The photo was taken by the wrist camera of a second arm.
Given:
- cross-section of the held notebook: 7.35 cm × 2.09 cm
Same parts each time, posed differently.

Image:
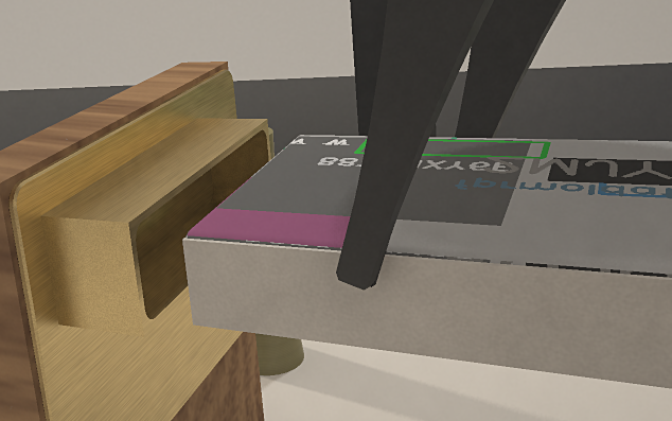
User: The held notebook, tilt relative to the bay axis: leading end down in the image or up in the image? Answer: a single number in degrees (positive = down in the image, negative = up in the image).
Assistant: 0
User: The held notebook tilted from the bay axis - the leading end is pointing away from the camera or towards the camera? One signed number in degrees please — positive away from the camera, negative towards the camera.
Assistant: 0
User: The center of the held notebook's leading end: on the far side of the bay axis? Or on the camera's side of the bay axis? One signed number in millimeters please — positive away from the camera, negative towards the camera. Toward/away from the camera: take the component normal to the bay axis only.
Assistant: 0.2
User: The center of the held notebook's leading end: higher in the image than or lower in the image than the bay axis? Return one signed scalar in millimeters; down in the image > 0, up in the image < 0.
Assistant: 0.4

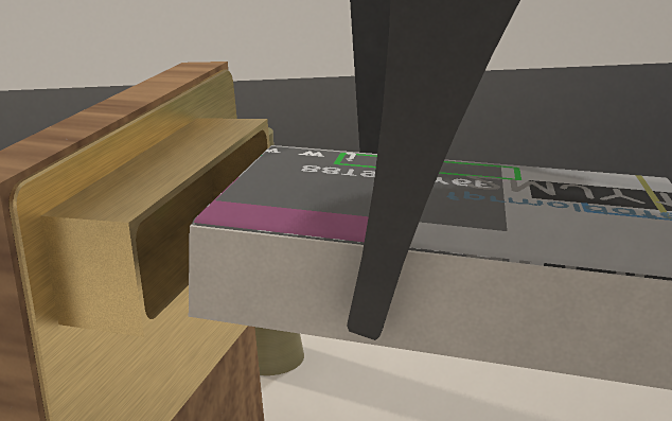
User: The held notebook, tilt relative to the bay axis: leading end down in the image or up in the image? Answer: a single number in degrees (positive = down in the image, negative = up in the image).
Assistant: -2
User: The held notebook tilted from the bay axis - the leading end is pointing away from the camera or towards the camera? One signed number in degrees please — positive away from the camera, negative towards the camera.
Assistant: -10
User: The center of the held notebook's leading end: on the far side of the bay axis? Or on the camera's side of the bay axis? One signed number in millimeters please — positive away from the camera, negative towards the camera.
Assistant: -4.0
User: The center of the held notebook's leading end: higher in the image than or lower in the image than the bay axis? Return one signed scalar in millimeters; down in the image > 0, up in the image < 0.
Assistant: 1.0

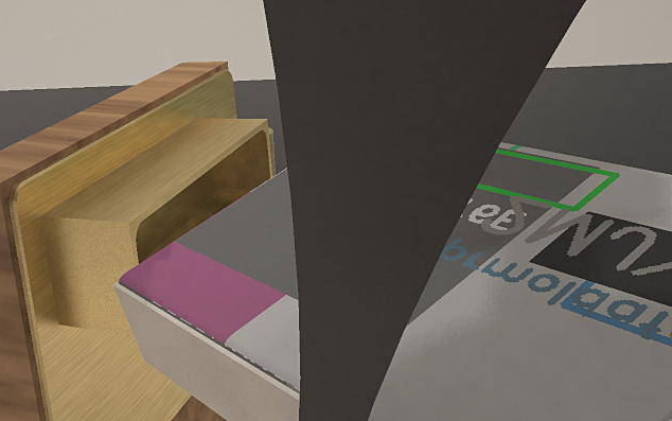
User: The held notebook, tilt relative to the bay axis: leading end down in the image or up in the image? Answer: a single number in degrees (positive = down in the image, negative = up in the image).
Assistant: -11
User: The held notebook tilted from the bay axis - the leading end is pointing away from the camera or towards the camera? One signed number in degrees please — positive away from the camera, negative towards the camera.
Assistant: 28
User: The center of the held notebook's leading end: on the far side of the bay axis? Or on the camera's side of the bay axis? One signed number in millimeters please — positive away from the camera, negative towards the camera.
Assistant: -16.6
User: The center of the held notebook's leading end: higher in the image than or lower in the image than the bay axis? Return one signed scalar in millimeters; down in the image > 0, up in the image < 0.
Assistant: 3.2

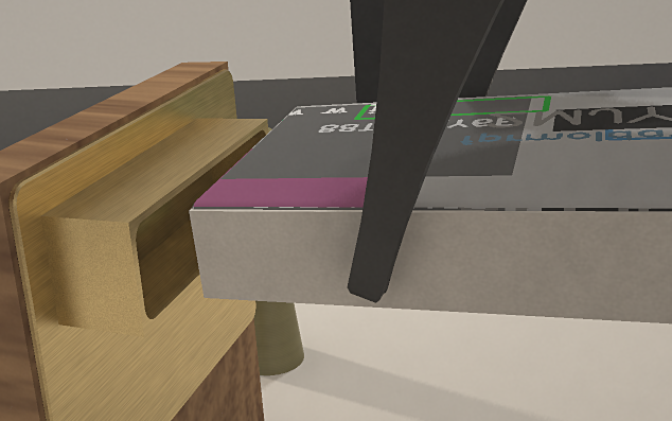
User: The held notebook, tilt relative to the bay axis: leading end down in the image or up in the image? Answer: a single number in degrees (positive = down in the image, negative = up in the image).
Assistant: 3
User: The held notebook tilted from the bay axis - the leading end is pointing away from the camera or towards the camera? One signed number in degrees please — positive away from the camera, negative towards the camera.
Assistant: -1
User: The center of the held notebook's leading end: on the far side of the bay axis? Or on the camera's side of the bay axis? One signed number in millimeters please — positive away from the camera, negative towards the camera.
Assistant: -2.8
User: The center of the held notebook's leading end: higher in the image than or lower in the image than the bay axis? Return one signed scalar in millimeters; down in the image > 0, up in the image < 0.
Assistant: -6.3

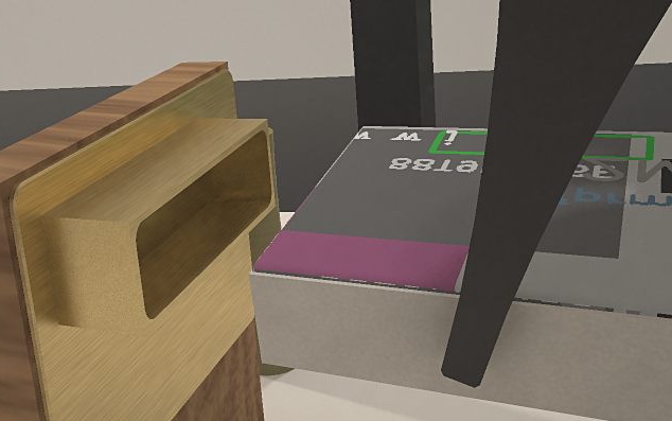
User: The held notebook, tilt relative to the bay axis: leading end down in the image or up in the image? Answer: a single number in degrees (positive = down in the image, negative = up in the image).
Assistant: -1
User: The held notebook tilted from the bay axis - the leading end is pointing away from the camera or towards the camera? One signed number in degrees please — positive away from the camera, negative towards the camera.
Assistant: 1
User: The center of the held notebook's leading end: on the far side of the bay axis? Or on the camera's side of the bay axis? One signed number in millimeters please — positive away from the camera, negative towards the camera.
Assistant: -10.9
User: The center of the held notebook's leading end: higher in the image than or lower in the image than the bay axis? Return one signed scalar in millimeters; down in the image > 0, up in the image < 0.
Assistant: 1.8

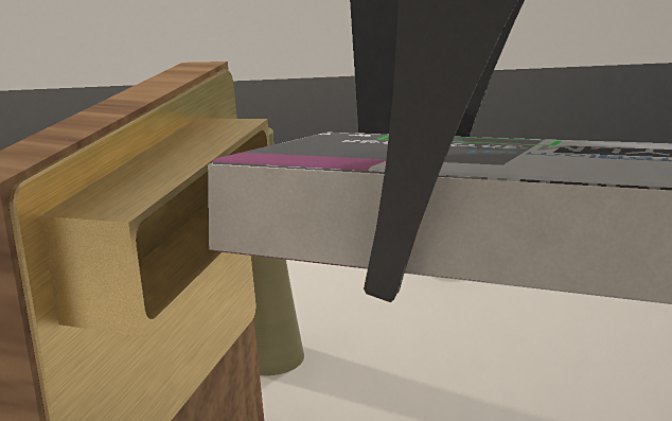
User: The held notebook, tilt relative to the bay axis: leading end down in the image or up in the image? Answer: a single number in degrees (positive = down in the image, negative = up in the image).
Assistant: -1
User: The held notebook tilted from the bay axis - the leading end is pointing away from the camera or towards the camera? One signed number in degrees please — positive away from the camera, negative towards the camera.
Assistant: 3
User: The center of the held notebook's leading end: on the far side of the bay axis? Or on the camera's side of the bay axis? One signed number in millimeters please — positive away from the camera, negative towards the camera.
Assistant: 15.5
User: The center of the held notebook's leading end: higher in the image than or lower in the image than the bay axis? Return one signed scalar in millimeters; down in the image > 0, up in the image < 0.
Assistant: -8.0

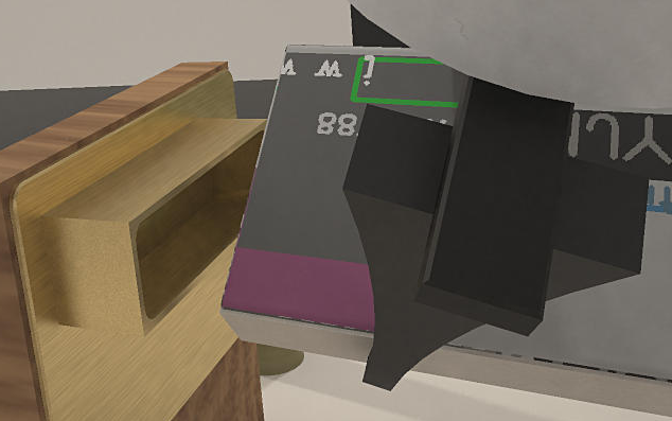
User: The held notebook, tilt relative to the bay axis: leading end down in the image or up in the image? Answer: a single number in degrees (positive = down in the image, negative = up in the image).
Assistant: -3
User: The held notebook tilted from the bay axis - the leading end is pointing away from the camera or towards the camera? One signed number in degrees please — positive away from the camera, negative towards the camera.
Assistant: -4
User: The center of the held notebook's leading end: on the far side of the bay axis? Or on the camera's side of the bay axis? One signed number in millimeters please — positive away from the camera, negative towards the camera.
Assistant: 7.8
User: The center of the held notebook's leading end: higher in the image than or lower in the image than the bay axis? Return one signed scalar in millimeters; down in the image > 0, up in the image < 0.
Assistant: -7.5

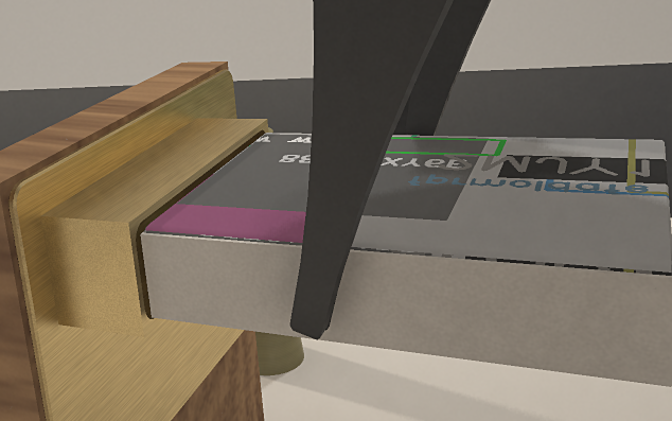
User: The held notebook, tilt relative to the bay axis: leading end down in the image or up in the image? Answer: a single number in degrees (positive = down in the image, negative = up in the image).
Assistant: 0
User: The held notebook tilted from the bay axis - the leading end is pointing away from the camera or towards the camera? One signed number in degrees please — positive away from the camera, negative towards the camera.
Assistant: 0
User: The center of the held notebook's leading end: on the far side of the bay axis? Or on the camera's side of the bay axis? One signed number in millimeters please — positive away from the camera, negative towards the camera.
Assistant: 0.0
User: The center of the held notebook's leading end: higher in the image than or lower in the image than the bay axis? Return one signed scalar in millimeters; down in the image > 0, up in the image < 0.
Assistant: 0.0
